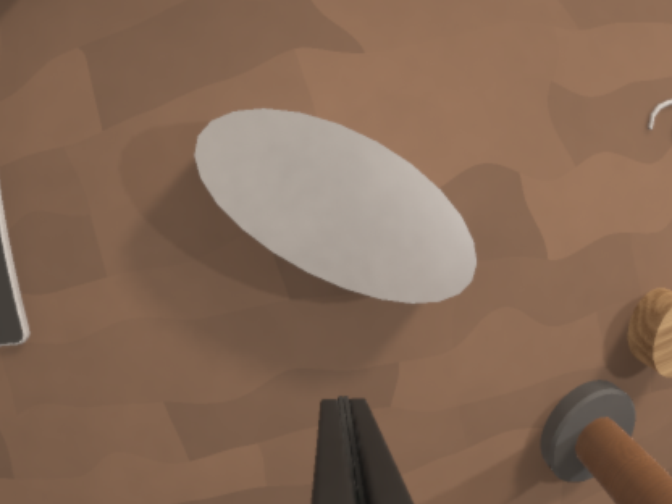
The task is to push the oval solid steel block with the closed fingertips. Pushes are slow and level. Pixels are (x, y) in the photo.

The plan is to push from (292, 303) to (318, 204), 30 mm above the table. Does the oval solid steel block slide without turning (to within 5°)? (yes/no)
no
